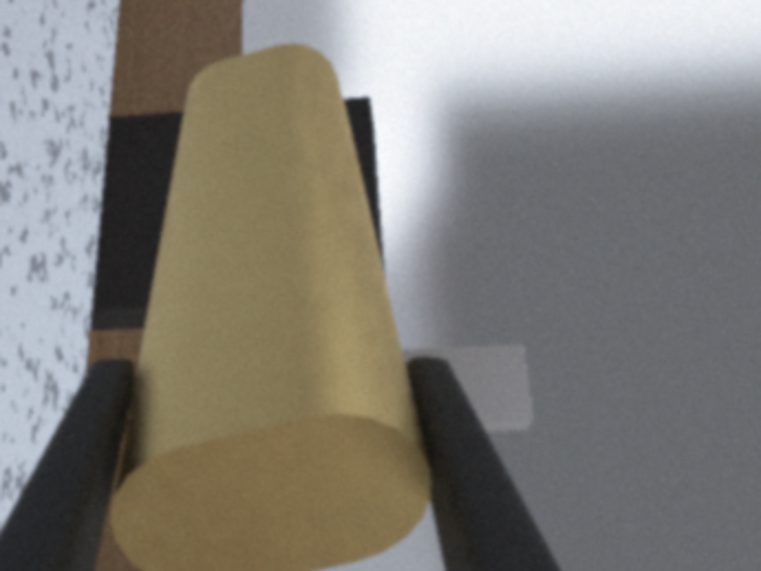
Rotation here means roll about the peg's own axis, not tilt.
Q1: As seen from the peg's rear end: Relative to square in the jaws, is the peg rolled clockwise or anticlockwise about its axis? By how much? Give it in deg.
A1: 16° anticlockwise
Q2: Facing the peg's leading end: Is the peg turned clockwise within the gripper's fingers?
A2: Yes
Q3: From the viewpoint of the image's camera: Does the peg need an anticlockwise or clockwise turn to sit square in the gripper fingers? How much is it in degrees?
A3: 16° clockwise
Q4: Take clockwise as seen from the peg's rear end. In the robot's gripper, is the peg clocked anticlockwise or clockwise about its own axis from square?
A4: Anticlockwise
